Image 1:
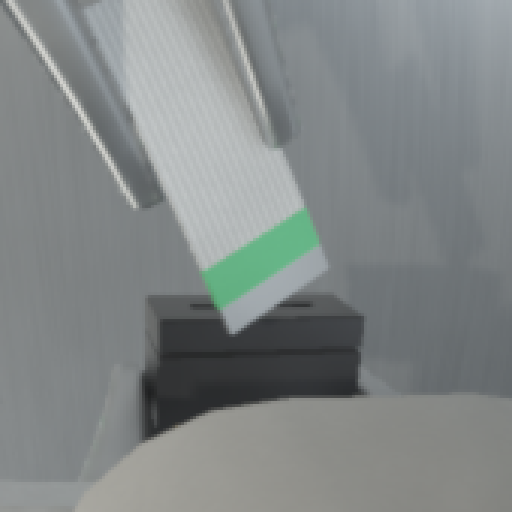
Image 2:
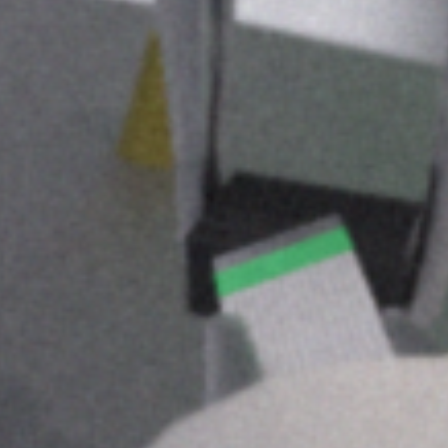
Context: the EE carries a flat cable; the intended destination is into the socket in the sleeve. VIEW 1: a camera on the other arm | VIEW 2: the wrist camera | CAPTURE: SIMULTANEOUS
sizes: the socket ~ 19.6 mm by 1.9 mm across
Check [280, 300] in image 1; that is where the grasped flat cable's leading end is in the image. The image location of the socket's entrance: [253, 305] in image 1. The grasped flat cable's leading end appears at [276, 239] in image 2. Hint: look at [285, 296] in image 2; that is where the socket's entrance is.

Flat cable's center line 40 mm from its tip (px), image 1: [165, 35]
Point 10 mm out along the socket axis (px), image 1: [256, 242]
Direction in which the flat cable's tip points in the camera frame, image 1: [0.43, 0.86, 0.28]
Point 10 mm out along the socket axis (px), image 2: [264, 333]
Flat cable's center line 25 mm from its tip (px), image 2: [305, 340]
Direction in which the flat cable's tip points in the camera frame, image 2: [0.01, -0.49, 0.87]
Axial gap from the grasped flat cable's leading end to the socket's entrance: 0.4 cm
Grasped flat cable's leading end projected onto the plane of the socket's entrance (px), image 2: [285, 225]
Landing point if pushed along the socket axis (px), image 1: [278, 327]
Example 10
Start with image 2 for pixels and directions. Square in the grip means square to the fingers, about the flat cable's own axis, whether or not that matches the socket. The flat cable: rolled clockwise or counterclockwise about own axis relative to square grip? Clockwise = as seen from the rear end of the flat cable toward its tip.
Counterclockwise
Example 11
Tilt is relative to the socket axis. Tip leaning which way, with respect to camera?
Away from the camera.
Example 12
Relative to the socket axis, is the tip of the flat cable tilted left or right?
Left
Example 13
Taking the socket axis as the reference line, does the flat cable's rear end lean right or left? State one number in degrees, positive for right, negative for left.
23
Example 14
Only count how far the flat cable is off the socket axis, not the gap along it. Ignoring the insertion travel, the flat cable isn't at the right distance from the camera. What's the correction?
Move it farther from the camera.
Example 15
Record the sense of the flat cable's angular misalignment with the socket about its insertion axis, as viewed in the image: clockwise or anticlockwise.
anticlockwise
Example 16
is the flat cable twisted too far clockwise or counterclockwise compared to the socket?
counterclockwise
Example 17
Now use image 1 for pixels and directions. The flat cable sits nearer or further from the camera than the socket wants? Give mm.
Nearer, 11 mm.
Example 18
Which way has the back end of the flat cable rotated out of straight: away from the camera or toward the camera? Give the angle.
Toward the camera, 9°
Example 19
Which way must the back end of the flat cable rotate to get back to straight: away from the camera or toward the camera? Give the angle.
Away from the camera, 9°
